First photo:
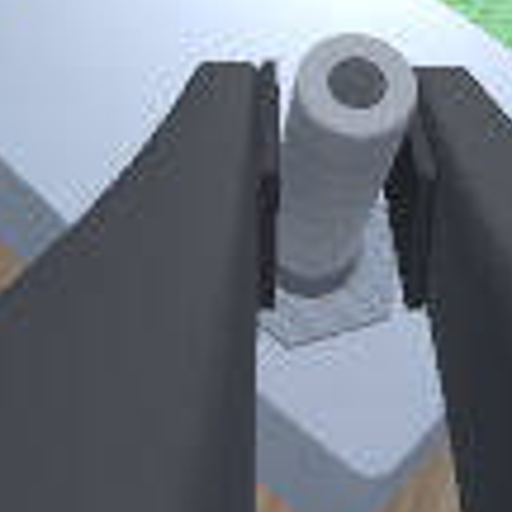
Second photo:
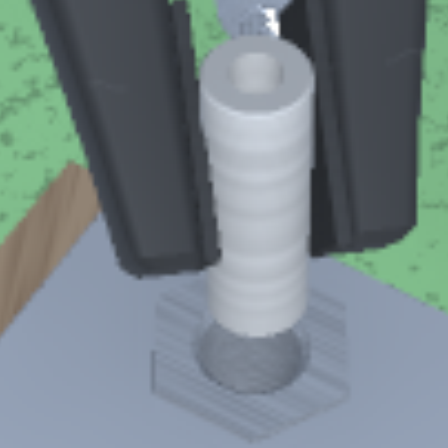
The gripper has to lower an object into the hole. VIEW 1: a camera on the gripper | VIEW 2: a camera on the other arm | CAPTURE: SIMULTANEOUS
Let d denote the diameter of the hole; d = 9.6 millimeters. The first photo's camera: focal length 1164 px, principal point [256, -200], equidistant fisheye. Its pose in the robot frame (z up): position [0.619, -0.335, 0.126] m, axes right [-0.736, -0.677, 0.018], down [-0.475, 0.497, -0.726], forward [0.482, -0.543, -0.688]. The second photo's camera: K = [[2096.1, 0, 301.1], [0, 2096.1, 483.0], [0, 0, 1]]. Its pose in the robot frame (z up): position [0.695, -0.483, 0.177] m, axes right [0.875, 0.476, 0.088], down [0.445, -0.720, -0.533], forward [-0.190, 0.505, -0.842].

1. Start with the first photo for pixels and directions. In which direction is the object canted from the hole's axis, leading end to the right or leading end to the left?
Left
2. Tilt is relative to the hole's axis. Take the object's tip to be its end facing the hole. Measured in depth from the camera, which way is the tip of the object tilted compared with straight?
Away from the camera
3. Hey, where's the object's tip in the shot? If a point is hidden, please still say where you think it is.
[310, 232]
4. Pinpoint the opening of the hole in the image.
[309, 251]
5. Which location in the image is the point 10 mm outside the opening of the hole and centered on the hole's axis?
[315, 207]
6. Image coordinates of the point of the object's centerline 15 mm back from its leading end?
[332, 163]
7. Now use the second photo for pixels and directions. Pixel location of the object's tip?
[257, 296]
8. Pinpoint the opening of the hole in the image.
[251, 345]
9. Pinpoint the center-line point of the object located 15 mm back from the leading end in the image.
[256, 186]
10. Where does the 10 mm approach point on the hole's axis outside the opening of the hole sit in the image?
[259, 279]
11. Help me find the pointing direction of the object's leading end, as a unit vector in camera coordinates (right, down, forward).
[-0.02, 0.55, 0.83]
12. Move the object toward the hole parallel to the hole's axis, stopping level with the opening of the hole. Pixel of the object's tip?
[252, 337]
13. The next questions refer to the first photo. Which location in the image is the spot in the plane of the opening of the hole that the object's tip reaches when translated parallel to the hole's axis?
[307, 259]
